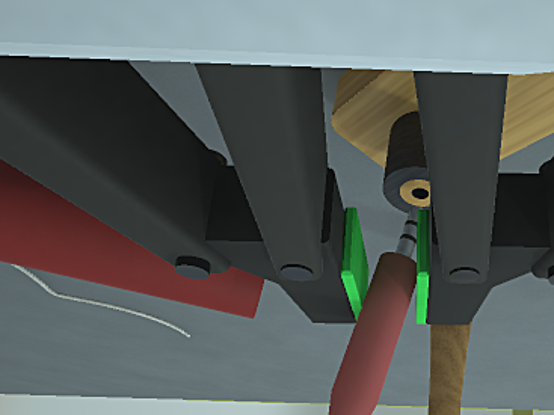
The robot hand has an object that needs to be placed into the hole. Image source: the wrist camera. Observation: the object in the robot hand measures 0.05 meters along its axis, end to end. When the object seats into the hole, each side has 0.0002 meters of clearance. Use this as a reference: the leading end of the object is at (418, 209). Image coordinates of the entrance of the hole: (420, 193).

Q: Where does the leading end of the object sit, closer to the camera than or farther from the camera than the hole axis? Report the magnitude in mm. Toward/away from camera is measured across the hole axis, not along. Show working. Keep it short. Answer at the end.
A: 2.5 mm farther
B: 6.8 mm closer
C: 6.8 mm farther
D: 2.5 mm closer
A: Tip at (418, 209), hole at (420, 193)
Gap along the axis ≈ 6.0 mm
Pushed straight in, it lands at (421, 186)
Its miss has a component of 7.2 px closer to the camera
Scale that way ≈ 2.88 px/mm
Offset = 7.2 / 2.88 = 2.5 mm
Final answer: D
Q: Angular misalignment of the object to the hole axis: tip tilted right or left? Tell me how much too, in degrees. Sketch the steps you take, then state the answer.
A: Tip at (418, 209)
30 mm back along its center line: (376, 333)
If it were straight, that would be at (405, 339)
The difference has a component of 29.3 px left
At about 5.12 px/mm, that's 29.3 / 5.12 = 5.7 mm
Its tail end leans asin(5.7 / 30) = 11° that way, so its tip points right
Final answer: 11° right
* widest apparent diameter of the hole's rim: 18 px
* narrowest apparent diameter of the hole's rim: 11 px
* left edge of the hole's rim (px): (411, 192)
